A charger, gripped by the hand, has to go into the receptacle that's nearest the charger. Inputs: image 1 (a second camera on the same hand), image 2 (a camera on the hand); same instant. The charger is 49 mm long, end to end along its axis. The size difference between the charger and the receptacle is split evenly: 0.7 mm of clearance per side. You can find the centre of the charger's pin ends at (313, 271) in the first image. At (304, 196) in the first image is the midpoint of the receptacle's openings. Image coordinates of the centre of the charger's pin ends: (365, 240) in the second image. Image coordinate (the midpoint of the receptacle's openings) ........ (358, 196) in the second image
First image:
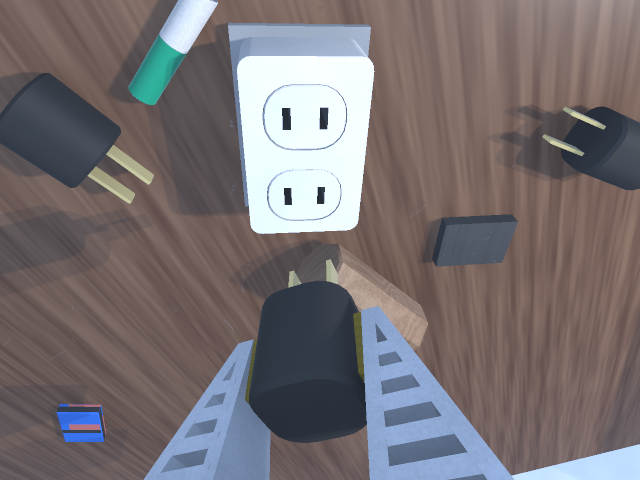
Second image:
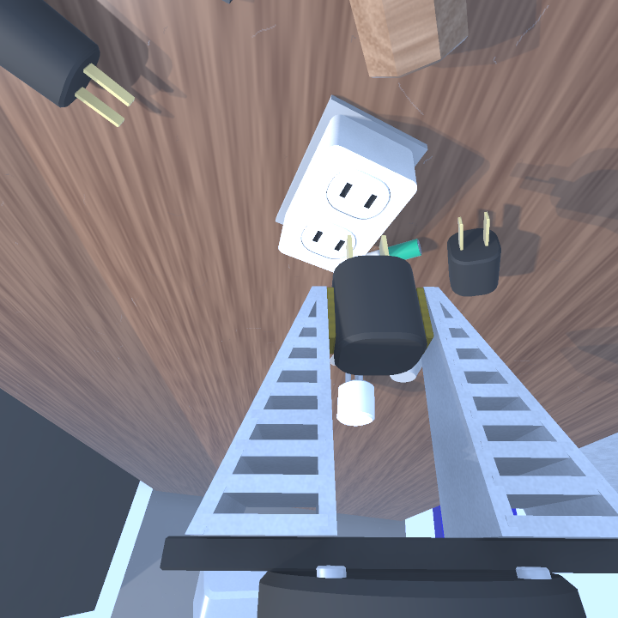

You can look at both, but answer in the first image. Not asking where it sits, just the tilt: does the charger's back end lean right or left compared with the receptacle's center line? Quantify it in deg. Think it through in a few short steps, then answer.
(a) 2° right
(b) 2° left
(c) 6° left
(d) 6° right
Tip at (313, 271)
30 mm back along its center line: (312, 346)
If it were straight, that would be at (324, 346)
The difference has a component of 11.6 px left
At about 3.73 px/mm, that's 11.6 / 3.73 = 3.1 mm
Its back end leans asin(3.1 / 30) = 6° that way, so its tip points right
So: c

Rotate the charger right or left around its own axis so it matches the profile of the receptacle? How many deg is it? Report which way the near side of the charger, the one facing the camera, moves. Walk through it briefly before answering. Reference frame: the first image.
Across its tip, its midline runs from (293, 277) to (333, 265)
Matched to the receptacle, that would run from (291, 271) to (335, 272)
So it's rolled about 23° left
So: 23° right

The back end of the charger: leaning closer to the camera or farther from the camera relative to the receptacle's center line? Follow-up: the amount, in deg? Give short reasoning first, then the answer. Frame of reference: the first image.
If it were straight, the charger would be seen about 42° from end-on
It's seen about 41° from end-on
Its back end leans 42 - 41 = 1° closer to the camera, so its tip points farther from the camera
So: 1° closer

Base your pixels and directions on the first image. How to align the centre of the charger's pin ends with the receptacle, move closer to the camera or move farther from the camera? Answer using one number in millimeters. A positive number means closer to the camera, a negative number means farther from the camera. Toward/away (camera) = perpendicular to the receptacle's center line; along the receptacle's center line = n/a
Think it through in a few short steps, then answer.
The first image: tip at (313, 271), receptacle at (304, 196)
The second image: tip at (365, 240), receptacle at (358, 196)
Let g be the gap along the axis, d the offset away from the first image's camera, and s the offset to the right in the first image
s ≈ -0.8 mm
In the first image it looks 24.6 mm out along the axis: 0.53 g + 0.85 d = 24.6
In the second image it looks 16.0 mm out along the axis: 0.58 g - 0.76 d - 0.29 s = 16.0
Solving: g = 35.8 mm, d = 6.6 mm
So: 6.6

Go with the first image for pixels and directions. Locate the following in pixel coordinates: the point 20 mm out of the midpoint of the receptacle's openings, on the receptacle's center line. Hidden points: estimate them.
(309, 226)

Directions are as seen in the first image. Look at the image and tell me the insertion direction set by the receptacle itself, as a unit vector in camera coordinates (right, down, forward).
[-0.11, -0.61, 0.79]

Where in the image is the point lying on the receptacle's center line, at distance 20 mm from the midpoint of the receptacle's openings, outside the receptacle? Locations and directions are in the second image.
(357, 225)

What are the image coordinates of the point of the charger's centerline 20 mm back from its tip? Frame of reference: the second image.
(370, 282)

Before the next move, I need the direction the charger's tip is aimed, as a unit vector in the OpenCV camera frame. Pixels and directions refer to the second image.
[0.01, -0.83, 0.56]

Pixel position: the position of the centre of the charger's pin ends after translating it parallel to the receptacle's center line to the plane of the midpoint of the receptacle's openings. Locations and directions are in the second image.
(365, 184)

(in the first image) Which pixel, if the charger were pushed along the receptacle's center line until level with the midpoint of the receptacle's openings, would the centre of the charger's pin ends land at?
(304, 210)

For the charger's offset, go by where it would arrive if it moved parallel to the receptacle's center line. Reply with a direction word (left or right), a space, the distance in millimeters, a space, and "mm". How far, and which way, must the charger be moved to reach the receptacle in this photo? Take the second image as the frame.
left 3.2 mm

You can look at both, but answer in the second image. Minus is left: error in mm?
3.2 mm
